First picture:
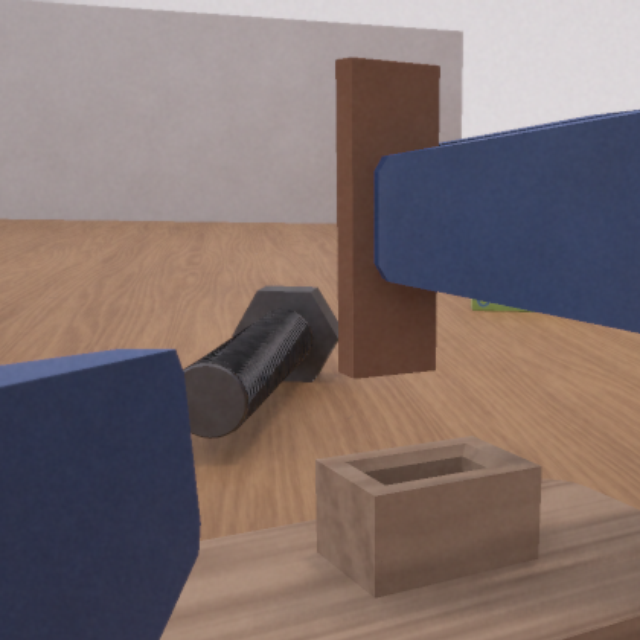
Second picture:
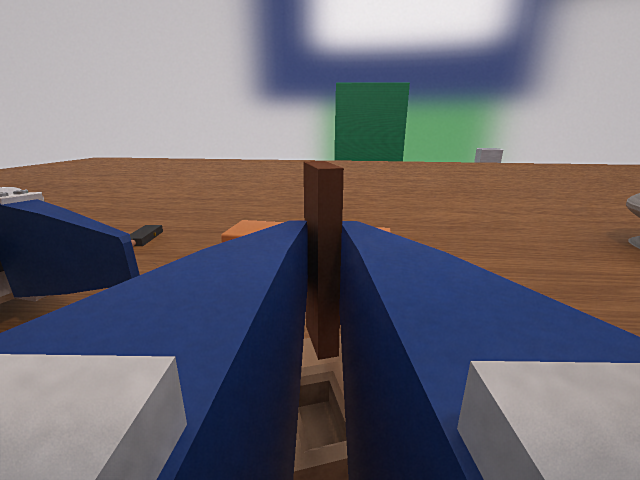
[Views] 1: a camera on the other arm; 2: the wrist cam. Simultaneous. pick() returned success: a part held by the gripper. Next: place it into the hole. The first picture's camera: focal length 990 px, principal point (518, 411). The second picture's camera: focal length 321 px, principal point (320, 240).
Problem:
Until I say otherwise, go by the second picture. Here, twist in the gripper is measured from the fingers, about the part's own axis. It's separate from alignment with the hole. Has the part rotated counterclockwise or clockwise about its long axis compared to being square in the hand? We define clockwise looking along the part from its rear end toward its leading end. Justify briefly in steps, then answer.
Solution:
Across its leading end, its midline runs from (311, 342) to (330, 339)
Square in the fingers, that would run from (311, 340) to (331, 340)
So it's rolled about 15° counterclockwise
Answer: counterclockwise

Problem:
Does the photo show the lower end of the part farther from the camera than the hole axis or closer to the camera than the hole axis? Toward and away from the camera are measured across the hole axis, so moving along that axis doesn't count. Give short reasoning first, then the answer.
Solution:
The second picture: leading end at (321, 340), hole at (320, 405)
The first picture: leading end at (387, 371), hole at (428, 462)
Let g be the gap along the axis, d the offset away from the second picture's camera, and s the offset to the right in the second picture
s ≈ 0.2 mm
In the second picture it looks 16.8 mm out along the axis: 0.69 g + 0.73 d = 16.8
In the first picture it looks 15.5 mm out along the axis: 0.96 g - 0.08 d + 0.28 s = 15.5
Solving: g = 16.7 mm, d = 7.2 mm
Answer: farther

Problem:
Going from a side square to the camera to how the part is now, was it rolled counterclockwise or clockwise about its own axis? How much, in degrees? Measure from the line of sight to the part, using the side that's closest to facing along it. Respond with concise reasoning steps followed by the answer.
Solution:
Across its leading end, its midline runs from (311, 342) to (330, 339)
Square to the camera, that would run from (311, 340) to (331, 340)
So it's rolled about 15° counterclockwise
Answer: counterclockwise, 15°
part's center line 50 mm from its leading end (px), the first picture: (388, 62)
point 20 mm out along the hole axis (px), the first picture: (429, 351)
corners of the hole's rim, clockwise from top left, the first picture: (359, 463), (462, 446), (496, 462), (390, 480)
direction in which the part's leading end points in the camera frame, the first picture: [-0.03, 0.97, 0.24]
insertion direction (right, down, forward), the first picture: [-0.03, 0.97, 0.24]
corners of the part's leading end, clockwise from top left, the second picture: (306, 326), (324, 324), (339, 356), (318, 360)
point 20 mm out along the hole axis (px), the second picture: (320, 347)
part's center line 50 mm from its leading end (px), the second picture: (321, 164)
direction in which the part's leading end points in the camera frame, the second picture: [0.00, 0.94, 0.33]
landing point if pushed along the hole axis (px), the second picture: (320, 386)
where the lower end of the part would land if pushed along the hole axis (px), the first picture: (387, 465)

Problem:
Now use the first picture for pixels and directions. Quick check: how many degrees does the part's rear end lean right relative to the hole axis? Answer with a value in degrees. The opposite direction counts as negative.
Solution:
0
